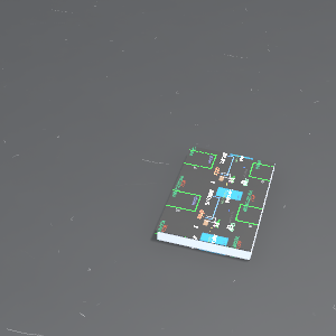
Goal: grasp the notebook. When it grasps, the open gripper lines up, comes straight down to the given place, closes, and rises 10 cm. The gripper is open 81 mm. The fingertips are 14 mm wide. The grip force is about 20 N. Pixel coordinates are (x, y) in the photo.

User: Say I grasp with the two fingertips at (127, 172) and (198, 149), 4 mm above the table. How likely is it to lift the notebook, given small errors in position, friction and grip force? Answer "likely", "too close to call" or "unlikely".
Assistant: unlikely
